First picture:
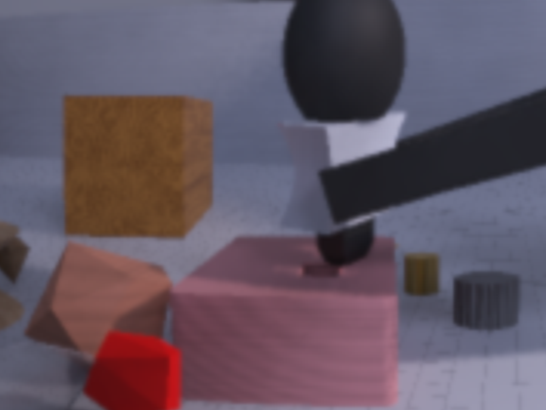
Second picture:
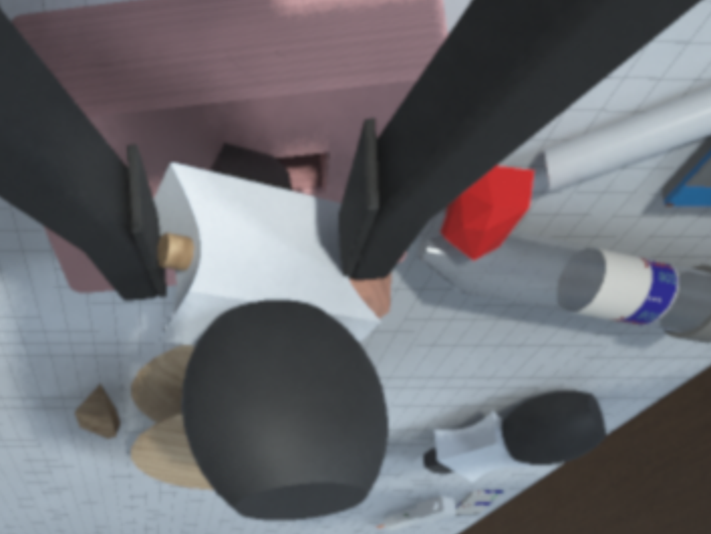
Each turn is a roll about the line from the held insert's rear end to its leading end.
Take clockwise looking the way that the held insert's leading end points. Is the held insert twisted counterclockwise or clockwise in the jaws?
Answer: clockwise
